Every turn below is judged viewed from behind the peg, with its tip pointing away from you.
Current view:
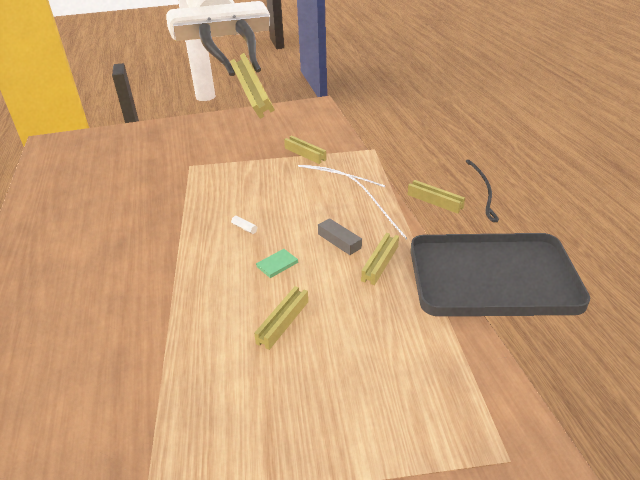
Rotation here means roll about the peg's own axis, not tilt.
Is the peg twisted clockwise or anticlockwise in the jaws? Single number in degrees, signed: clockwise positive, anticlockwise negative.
27
